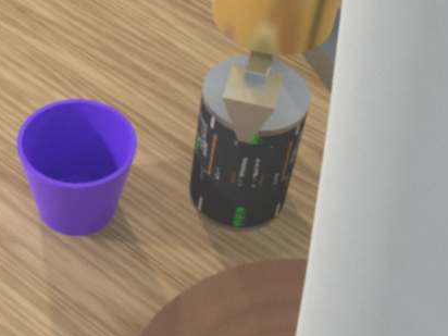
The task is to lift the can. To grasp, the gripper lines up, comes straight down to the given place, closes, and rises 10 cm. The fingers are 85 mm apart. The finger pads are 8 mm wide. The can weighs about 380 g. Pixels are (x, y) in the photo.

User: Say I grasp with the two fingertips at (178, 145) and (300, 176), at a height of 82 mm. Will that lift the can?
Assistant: No.
